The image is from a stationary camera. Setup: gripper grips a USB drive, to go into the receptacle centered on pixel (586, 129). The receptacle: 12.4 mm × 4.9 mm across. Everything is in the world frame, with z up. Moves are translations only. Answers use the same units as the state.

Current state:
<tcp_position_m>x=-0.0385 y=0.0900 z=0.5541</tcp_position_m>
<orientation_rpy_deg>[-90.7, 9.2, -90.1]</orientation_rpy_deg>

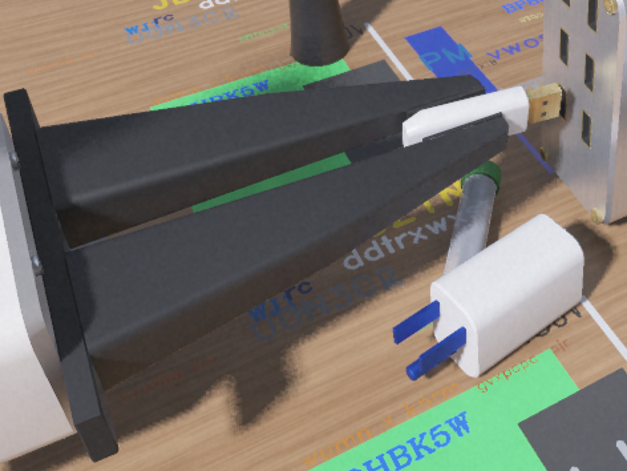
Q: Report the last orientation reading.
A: [-90.7, 9.2, -90.1]
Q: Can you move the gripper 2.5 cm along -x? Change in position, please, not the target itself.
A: x=-0.0250 y=0.0000 z=0.0000
